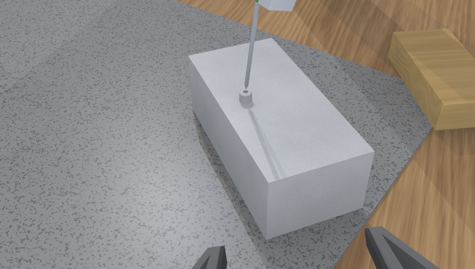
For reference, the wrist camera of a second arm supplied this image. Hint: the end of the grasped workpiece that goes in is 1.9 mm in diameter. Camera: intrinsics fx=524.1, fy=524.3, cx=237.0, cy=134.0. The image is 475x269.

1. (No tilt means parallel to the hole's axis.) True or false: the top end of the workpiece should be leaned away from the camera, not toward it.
True
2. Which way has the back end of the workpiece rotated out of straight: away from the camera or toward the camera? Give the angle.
Toward the camera, 15°
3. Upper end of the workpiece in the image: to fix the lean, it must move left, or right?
left
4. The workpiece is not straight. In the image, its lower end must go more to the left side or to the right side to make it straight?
right
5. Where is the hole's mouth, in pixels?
[245, 91]
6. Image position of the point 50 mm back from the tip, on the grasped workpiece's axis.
[256, 7]
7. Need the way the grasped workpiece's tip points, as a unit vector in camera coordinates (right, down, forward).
[-0.07, 0.57, 0.82]
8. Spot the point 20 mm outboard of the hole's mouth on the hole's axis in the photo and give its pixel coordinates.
[245, 55]
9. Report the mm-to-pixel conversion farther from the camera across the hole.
1.2
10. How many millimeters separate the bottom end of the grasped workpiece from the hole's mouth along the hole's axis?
2.0 mm
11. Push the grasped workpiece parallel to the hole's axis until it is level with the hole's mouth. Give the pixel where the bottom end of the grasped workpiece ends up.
[245, 92]
